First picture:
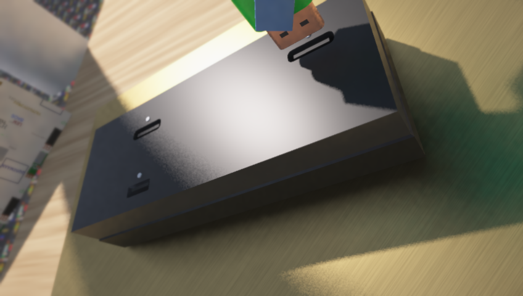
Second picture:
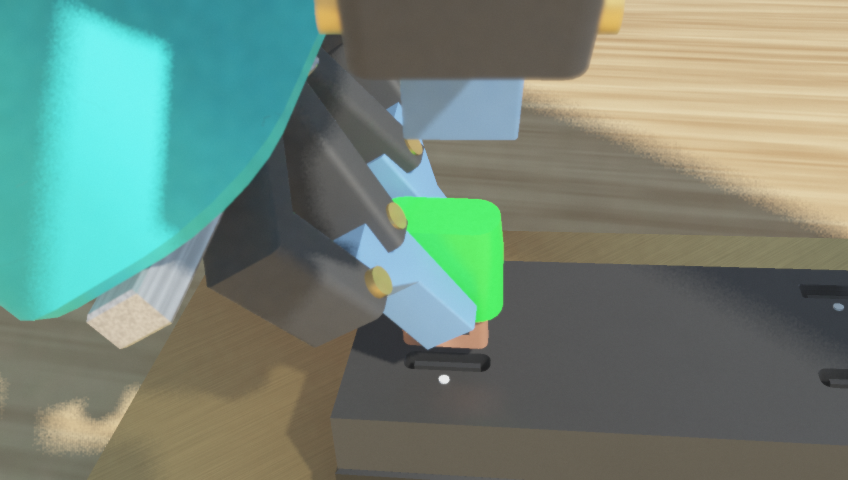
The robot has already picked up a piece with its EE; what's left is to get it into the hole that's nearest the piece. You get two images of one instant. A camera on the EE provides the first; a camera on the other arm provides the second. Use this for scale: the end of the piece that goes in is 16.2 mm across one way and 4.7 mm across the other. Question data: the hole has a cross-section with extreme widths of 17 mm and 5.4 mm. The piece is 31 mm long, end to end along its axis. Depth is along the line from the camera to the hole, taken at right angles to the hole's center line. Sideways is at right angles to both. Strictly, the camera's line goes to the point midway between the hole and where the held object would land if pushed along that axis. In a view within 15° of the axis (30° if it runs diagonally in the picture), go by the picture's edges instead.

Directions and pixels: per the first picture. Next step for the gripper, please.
Tilt the piece's upper end 9 degrees closer to the camera, pivoting on its tip. Then slide it straight in.
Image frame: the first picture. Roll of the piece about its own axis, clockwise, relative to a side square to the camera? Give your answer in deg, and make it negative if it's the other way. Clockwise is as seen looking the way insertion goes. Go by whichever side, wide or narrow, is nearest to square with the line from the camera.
+17
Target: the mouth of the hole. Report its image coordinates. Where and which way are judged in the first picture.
[309, 46]
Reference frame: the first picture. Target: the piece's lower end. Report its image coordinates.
[301, 35]
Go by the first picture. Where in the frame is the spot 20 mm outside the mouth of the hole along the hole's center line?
[278, 4]
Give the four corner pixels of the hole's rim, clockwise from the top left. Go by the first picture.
[286, 52], [332, 29], [335, 40], [288, 64]
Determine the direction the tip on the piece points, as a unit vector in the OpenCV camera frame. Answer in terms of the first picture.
[0.57, 0.55, 0.61]
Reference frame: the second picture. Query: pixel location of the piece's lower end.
[445, 338]
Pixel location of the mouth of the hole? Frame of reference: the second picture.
[447, 361]
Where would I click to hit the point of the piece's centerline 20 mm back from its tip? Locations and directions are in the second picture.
[441, 263]
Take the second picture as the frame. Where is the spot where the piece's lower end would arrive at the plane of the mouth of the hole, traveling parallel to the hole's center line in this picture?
[447, 361]
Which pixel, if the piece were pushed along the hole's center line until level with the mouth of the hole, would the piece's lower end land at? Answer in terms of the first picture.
[309, 46]
